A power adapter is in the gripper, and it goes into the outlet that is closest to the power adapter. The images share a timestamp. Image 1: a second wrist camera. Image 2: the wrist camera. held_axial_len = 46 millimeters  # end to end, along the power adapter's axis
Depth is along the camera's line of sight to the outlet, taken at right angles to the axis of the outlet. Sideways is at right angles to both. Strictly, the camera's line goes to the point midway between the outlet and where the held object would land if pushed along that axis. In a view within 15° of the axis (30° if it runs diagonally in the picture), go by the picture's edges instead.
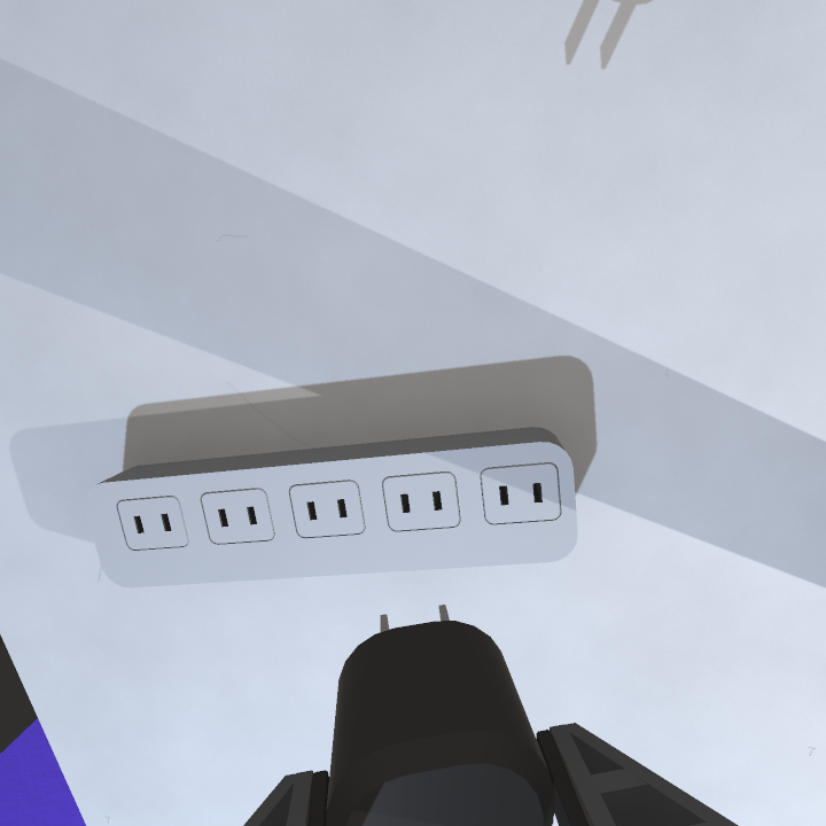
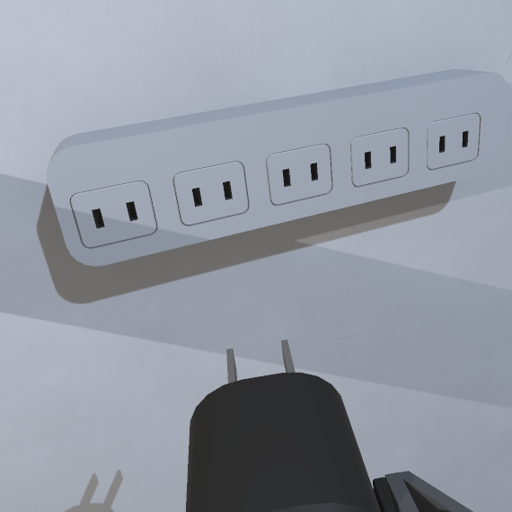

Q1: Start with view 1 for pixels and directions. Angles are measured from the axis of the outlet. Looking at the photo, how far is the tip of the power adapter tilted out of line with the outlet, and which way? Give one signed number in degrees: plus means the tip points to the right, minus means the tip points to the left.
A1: -10°

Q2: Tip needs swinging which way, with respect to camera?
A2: Toward the camera.

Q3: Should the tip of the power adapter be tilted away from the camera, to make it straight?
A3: No

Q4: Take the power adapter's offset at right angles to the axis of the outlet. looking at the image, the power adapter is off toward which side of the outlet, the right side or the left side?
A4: the right side

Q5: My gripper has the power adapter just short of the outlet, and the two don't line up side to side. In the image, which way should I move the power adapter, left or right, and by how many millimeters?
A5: Left, 5.2 mm

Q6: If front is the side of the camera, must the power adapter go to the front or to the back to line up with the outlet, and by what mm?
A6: To the back, 10.2 mm.
